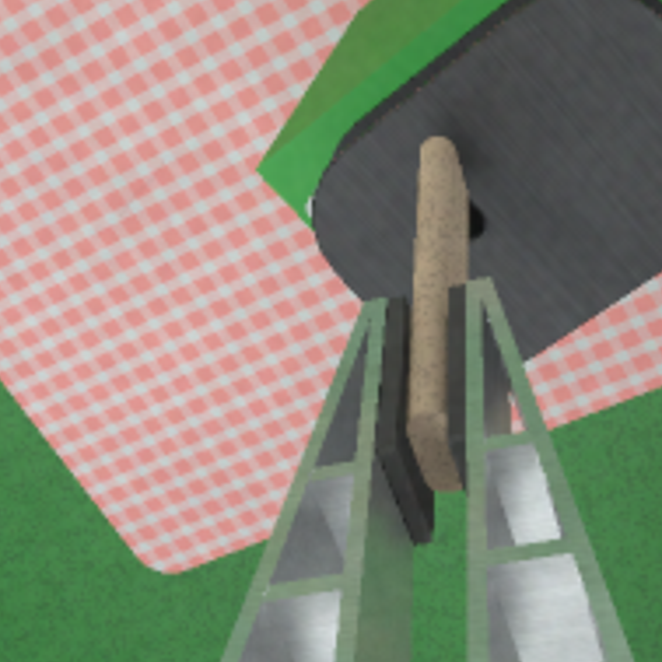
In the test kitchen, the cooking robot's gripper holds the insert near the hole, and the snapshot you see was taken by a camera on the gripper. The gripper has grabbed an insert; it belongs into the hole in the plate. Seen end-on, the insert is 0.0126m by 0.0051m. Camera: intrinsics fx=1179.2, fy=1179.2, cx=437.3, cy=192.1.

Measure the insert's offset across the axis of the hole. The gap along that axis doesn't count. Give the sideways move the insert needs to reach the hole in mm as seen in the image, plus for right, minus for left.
+2.6 mm
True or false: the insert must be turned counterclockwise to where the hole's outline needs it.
True
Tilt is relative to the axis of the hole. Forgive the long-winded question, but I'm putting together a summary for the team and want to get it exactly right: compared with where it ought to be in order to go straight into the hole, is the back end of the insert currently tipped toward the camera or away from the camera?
Away
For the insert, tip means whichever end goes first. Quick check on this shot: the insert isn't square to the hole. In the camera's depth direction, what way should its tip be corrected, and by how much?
Away from the camera, 8°
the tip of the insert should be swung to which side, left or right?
right
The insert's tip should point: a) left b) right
b
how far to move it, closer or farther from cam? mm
farther, 8.1 mm
